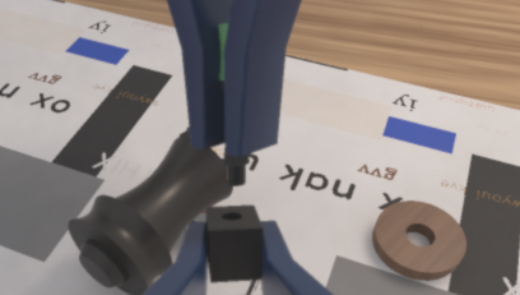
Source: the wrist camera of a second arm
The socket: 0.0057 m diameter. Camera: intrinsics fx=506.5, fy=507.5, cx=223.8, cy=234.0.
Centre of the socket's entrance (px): (231, 216)
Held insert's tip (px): (236, 183)
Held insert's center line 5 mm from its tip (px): (236, 165)
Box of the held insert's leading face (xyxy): [227, 180, 245, 186]
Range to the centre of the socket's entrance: 13.8 cm
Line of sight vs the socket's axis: 68°
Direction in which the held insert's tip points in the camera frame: [0.02, 0.91, 0.41]
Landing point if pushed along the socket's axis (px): (236, 213)
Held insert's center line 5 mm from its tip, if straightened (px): (236, 165)

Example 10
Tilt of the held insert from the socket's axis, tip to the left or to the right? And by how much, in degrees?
0°

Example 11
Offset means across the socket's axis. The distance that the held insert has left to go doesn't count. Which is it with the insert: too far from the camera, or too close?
Too far from the camera, 2.0 mm.

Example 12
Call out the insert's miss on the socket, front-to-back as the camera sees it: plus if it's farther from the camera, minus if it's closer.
+2.0 mm
